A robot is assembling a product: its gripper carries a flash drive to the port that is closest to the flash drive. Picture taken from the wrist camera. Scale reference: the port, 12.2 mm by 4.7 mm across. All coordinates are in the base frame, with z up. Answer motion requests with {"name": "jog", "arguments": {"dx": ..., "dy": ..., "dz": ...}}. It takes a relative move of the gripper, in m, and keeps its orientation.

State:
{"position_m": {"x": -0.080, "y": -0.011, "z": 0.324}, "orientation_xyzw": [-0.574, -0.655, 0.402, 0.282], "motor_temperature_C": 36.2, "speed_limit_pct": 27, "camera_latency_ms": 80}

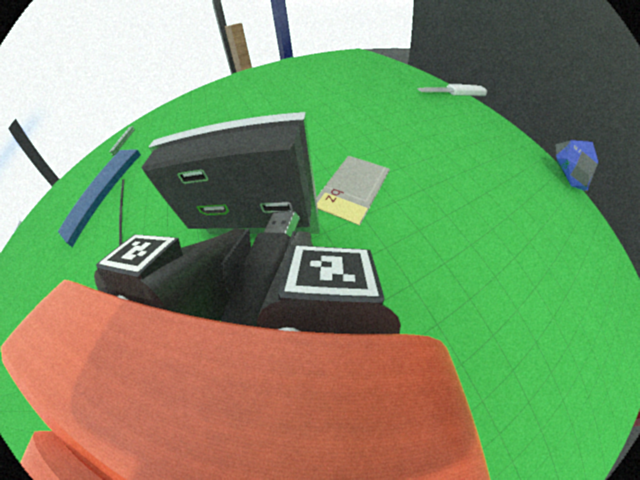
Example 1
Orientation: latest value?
[-0.574, -0.655, 0.402, 0.282]
